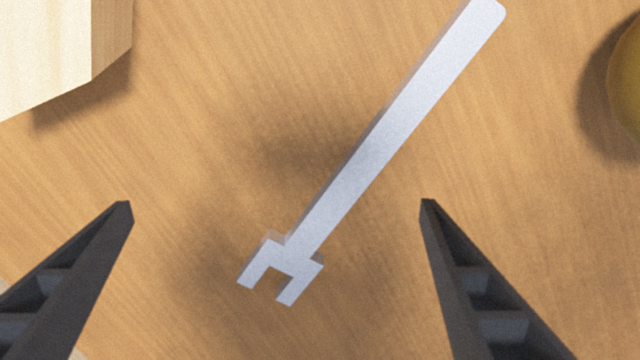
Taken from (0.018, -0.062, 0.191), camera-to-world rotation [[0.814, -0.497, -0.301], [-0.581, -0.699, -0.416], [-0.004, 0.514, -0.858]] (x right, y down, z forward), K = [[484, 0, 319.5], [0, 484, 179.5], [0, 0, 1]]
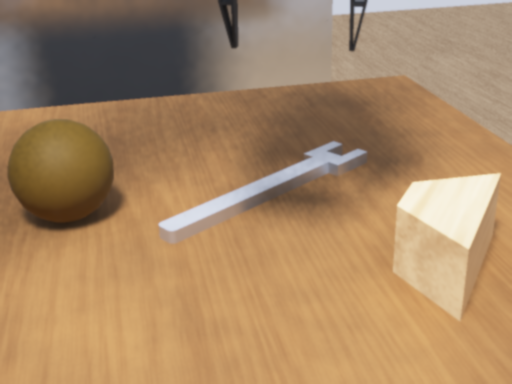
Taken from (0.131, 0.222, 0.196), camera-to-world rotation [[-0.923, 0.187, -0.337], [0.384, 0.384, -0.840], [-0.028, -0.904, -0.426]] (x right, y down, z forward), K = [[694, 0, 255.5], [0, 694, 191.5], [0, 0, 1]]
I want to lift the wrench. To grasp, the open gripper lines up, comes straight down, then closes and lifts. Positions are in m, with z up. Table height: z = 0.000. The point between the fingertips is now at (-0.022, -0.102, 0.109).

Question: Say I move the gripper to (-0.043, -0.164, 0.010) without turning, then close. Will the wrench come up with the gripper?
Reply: No

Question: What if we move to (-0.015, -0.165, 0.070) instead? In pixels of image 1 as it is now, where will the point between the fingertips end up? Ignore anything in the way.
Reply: (421, 260)

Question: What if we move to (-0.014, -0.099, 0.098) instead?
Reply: (302, 155)

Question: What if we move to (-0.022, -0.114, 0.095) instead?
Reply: (310, 209)

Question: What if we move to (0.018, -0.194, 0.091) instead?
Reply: (586, 321)
